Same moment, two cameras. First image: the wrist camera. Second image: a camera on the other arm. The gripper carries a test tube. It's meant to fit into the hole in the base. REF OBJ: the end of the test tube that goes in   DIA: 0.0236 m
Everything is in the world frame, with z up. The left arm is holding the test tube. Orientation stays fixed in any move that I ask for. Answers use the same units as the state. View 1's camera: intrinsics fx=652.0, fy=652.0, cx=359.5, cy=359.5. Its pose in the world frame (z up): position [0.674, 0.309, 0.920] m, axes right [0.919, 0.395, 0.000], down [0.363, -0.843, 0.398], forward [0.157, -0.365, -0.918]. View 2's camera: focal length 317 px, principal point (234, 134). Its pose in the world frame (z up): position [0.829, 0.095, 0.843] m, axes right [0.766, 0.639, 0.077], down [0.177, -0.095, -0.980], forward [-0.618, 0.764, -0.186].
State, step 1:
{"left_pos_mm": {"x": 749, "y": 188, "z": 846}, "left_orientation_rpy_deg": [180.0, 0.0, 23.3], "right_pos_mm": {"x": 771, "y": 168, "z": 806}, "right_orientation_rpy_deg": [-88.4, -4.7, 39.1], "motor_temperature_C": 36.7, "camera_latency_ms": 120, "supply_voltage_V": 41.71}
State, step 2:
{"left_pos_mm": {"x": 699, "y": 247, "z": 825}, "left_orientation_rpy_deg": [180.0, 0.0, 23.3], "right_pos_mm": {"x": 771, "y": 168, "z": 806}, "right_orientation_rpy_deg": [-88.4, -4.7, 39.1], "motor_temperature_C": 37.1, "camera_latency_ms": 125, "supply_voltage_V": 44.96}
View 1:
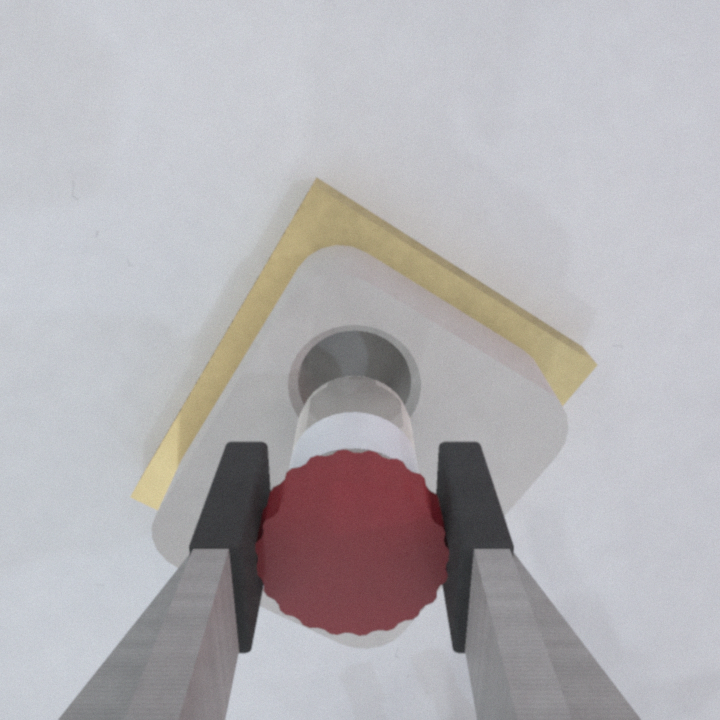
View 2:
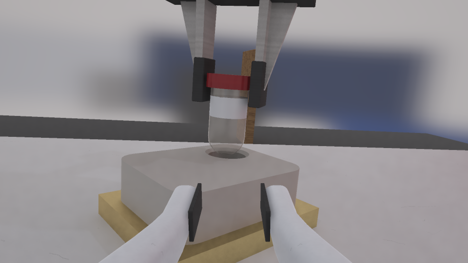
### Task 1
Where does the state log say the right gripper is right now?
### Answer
{"x": 771, "y": 168, "z": 806}
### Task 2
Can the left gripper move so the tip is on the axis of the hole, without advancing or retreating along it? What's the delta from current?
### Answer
{"x": -2, "y": 4, "z": 0}
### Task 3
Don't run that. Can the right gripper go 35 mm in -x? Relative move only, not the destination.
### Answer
{"x": -35, "y": 0, "z": 0}
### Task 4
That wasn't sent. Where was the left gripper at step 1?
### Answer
{"x": 749, "y": 188, "z": 846}
